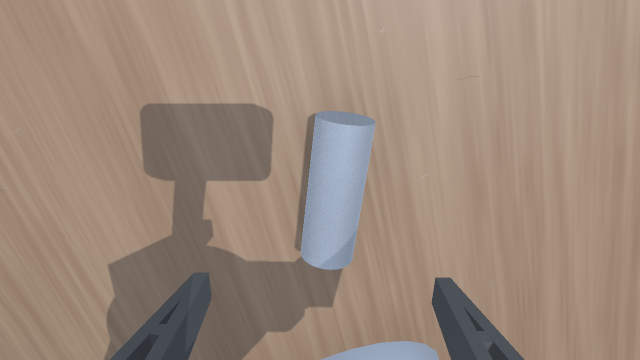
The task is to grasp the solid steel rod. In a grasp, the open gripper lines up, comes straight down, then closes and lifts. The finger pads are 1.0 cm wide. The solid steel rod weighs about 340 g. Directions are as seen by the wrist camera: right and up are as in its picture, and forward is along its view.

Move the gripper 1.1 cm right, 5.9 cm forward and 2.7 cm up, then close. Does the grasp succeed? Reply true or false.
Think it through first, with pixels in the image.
Open fingertips: (270, 192) and (418, 194)
Their height above the table: 2.3 cm
Way in: clear.
The fingers overlap it by 0.4 cm from their tips.
They meet a corner or a slope.
That's too steep for friction to hold.
Answer: false

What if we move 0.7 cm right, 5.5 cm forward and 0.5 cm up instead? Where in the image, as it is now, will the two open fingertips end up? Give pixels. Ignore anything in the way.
(260, 240) and (411, 243)
